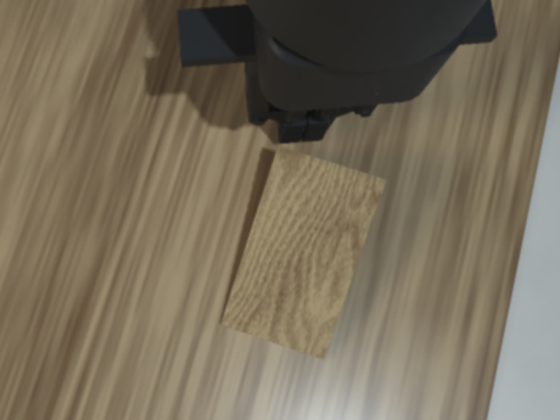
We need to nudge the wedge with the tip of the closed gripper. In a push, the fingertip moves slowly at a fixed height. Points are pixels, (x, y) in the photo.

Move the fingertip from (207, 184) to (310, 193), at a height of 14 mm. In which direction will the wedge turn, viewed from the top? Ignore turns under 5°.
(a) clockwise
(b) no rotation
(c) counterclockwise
a
